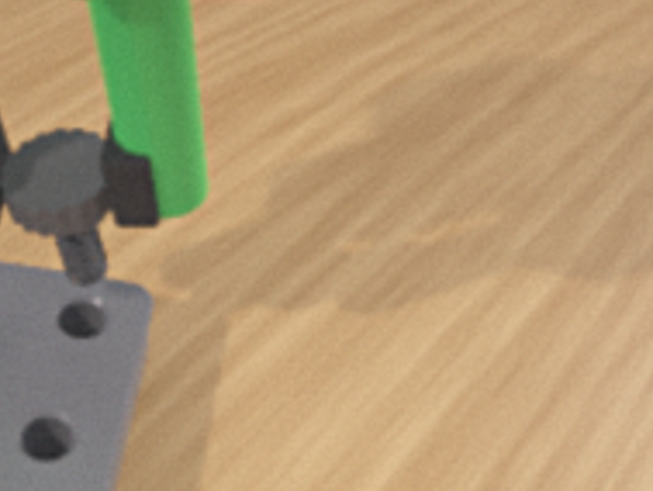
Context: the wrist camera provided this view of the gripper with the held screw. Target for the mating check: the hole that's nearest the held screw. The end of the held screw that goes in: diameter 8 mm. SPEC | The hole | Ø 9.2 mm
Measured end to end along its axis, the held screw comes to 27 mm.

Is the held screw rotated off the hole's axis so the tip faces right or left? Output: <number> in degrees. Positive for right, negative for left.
12

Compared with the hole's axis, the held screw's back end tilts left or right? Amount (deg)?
left, 12°
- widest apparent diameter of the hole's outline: 50 px
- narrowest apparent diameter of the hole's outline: 37 px
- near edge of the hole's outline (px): (81, 335)
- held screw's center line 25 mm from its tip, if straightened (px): (92, 166)
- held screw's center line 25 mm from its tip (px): (60, 178)

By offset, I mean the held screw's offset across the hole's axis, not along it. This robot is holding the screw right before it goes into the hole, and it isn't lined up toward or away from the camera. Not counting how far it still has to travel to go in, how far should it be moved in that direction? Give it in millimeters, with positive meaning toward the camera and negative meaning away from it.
+5 mm

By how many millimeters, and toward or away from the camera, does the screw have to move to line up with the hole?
5 mm toward the camera.
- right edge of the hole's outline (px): (106, 317)
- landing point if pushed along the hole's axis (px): (86, 296)
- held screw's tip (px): (87, 270)
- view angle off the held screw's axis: 39°
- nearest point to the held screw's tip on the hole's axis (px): (82, 290)
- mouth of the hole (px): (81, 316)
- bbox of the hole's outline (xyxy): [57, 298, 106, 335]

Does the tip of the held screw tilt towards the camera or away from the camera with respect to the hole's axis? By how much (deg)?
away, 5°

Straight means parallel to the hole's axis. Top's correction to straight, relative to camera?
5° away from the camera.
